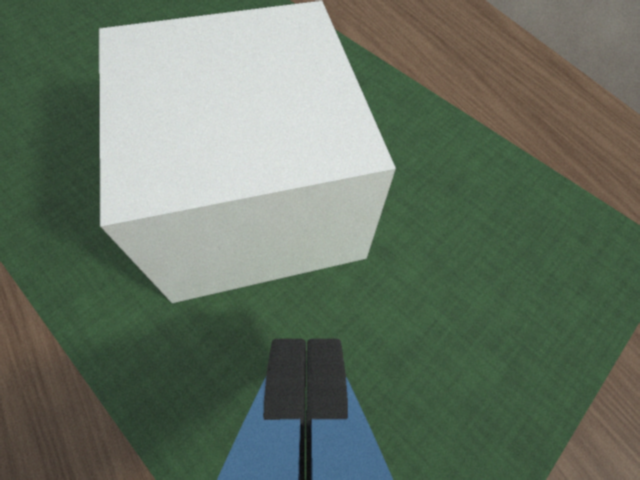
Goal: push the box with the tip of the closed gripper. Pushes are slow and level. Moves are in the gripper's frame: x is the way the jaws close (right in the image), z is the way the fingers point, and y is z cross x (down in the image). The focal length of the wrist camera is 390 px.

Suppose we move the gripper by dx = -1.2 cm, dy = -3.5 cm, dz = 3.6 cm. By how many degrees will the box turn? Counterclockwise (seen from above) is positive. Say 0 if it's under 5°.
0

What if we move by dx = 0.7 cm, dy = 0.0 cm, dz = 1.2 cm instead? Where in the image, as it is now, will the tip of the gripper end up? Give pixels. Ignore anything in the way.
(328, 344)

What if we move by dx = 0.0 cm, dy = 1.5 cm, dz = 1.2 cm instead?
(306, 382)
